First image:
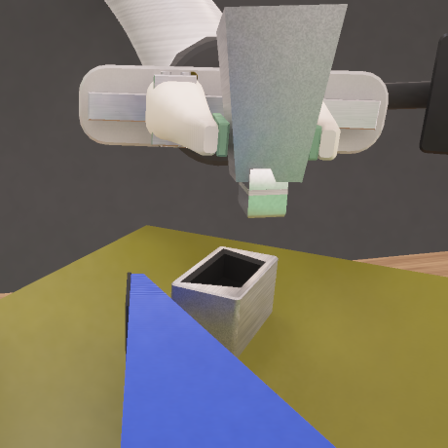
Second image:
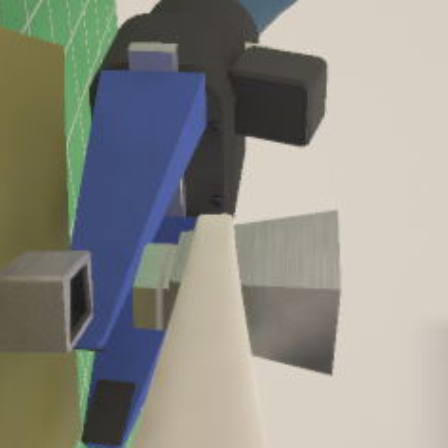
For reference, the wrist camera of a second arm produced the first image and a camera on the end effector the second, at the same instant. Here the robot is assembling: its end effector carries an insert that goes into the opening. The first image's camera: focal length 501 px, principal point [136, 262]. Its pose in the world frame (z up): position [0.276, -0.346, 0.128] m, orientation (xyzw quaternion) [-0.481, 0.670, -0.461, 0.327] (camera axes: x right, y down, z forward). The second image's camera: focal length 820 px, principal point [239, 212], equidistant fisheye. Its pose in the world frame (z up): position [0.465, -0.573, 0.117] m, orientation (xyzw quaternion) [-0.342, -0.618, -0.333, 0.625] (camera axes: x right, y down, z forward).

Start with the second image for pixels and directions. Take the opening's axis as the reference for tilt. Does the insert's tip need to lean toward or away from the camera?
It needs to lean toward the camera.

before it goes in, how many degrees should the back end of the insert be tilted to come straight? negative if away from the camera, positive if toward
-3°

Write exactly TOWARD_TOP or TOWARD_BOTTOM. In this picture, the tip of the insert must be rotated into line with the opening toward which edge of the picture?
TOWARD_BOTTOM

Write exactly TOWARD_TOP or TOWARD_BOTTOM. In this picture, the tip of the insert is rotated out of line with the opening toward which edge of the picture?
TOWARD_TOP

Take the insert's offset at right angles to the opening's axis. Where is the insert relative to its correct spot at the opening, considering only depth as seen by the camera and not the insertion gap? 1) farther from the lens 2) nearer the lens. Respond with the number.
2

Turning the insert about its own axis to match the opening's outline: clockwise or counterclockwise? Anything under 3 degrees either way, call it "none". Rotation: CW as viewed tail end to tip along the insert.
Clockwise
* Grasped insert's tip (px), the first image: [260, 210]
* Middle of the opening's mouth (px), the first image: [228, 268]
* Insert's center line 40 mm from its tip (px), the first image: [272, 33]
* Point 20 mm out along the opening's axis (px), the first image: [234, 191]
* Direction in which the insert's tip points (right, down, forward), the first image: [0.00, 0.96, 0.27]
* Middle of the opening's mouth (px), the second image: [80, 299]
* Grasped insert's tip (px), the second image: [140, 280]
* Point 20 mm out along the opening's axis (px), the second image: [166, 298]
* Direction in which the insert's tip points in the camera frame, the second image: [-1.00, -0.05, 0.06]
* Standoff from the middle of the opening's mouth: 15 mm
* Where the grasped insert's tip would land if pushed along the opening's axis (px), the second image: [75, 281]
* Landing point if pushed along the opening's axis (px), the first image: [255, 266]

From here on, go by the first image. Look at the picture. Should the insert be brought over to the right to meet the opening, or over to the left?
left
